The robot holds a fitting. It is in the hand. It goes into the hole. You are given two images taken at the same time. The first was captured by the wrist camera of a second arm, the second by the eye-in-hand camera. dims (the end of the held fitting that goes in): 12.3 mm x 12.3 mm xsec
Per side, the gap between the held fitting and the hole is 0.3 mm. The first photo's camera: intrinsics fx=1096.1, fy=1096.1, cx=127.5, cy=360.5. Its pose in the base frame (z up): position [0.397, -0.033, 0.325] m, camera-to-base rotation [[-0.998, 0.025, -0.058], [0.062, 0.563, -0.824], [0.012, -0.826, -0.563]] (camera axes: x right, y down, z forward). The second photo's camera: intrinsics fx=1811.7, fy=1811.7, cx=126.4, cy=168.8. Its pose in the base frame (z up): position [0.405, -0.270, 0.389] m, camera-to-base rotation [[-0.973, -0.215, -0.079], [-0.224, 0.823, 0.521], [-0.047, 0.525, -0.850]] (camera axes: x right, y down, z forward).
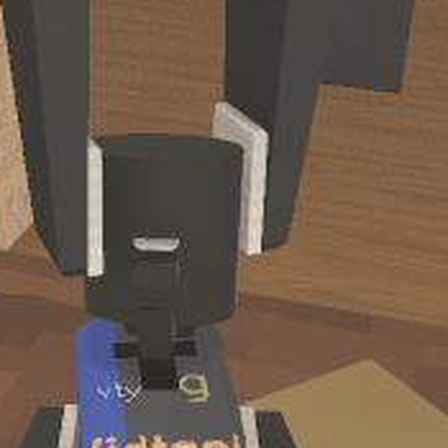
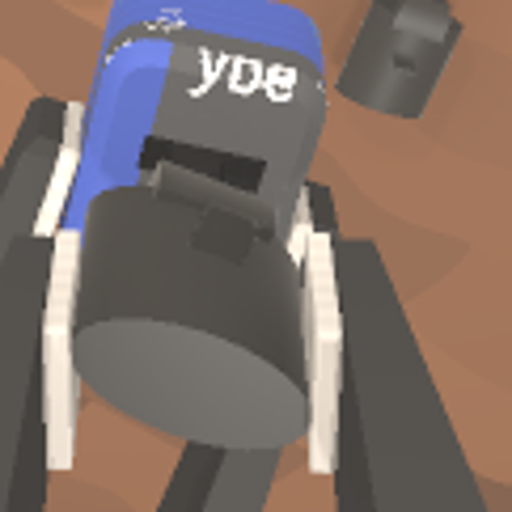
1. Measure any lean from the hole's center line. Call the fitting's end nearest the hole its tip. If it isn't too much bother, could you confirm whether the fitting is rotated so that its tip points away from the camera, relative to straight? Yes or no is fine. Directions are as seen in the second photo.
Yes
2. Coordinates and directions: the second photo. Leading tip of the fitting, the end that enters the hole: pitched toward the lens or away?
Away
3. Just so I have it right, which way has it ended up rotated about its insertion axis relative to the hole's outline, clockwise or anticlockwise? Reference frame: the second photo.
Clockwise
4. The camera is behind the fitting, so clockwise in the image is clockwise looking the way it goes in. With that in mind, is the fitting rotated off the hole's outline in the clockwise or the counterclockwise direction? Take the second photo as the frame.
It's rotated off in the clockwise direction.
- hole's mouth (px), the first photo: (157, 365)
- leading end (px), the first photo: (158, 343)
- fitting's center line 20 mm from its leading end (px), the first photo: (160, 219)
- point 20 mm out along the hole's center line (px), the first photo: (160, 250)
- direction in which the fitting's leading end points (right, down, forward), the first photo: [0.00, 0.87, 0.49]
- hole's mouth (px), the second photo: (191, 198)
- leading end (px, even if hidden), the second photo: (192, 217)
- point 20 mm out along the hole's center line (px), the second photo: (187, 313)
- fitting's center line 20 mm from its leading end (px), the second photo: (191, 320)
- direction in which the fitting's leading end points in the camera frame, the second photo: [0.04, -0.45, 0.89]
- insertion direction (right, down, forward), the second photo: [0.05, -0.53, 0.84]
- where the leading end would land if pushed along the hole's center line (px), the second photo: (193, 197)
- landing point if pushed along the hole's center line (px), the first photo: (157, 364)
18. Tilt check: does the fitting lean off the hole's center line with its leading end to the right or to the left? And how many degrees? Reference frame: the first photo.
1° right
